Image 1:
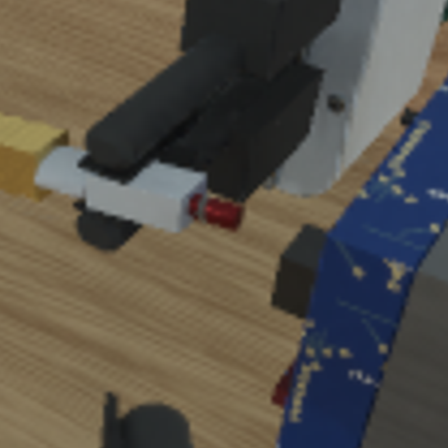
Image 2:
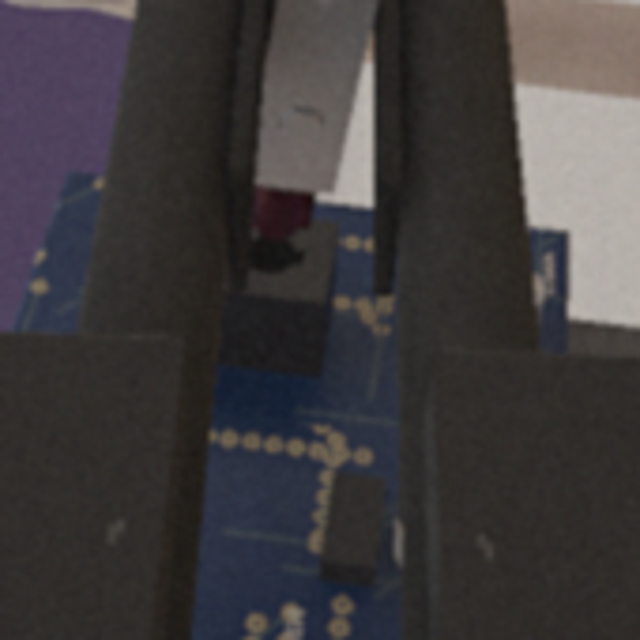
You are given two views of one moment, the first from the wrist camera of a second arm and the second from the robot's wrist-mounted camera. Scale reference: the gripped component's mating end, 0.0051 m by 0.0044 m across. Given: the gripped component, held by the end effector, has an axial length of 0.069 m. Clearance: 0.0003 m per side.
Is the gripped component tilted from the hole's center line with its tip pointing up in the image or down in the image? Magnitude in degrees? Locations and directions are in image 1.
up, 5°

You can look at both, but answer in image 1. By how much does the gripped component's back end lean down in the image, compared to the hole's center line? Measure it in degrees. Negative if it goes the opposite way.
5

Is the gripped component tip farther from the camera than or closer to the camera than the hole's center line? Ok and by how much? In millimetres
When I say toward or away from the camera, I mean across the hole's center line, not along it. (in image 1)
farther, 8 mm

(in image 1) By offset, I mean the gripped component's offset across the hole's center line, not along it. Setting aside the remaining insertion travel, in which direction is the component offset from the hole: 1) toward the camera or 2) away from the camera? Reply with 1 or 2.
2

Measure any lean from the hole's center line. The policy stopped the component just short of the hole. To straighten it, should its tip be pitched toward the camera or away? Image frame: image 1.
Its tip should be pitched away from the camera.

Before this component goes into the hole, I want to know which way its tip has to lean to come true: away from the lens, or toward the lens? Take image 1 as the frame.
Away from the lens
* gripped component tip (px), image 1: [239, 217]
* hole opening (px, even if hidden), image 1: [287, 264]
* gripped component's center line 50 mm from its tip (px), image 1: [18, 156]
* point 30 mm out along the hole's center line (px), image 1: [140, 206]
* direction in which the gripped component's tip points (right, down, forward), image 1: [0.82, 0.33, -0.48]
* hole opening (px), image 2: [270, 254]
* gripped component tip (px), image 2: [275, 221]
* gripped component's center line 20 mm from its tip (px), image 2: [311, 47]
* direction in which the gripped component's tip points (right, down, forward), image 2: [-0.15, 0.79, 0.59]
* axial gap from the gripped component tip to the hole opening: 14 mm
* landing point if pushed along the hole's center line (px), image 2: [273, 329]
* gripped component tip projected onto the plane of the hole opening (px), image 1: [308, 243]
